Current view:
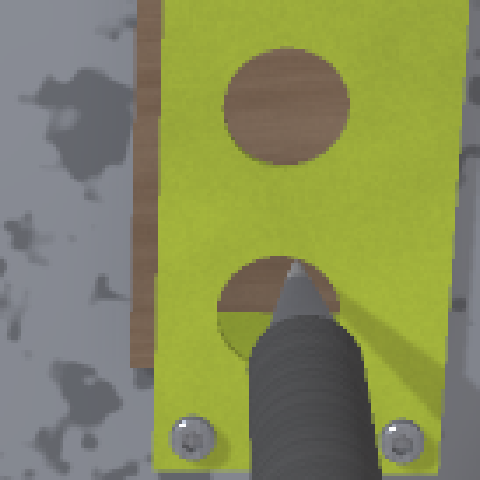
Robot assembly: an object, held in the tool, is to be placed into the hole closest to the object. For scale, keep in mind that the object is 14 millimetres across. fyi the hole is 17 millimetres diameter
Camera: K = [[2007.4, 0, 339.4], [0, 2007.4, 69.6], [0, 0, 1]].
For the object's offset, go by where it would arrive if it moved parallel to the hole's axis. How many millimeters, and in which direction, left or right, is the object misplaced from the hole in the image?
3 mm, right

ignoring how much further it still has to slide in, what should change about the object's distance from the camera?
make it farther

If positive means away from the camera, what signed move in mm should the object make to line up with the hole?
+7 mm
